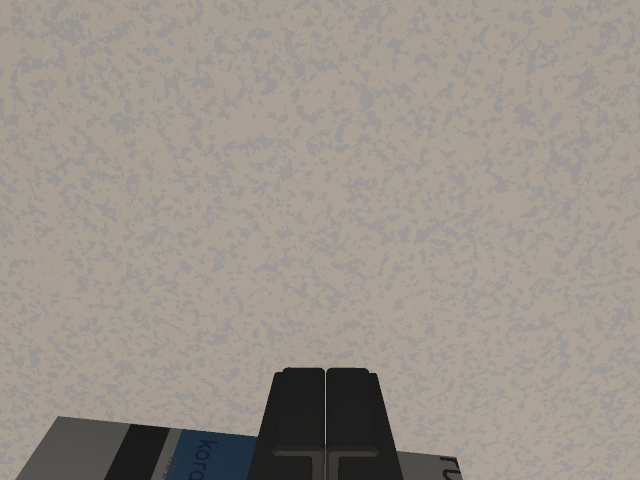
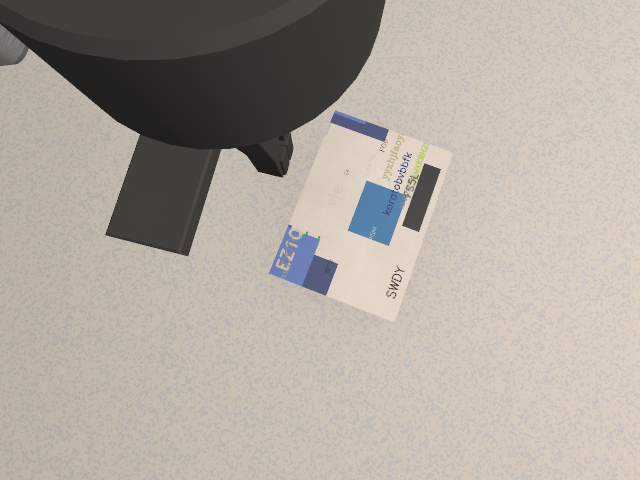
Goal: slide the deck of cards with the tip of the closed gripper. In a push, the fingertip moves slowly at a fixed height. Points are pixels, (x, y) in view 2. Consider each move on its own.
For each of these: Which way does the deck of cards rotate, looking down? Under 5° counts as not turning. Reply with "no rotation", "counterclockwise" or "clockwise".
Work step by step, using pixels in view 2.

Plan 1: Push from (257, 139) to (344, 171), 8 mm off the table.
Center of mass: (361, 215)
Looking along the push, its line passes 20 mm left of the center of mass.
Pushing on the left turns it clockwise.
Answer: clockwise

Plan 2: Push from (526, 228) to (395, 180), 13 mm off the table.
Center of mass: (361, 215)
Looking along the push, its line passes 23 mm right of the center of mass.
Pushing on the right turns it counterclockwise.
Answer: counterclockwise

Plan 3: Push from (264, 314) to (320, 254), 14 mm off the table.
Center of mass: (361, 215)
Looking along the push, its line passes 1 mm left of the center of mass.
That leaves almost no lever to turn it.
Answer: no rotation
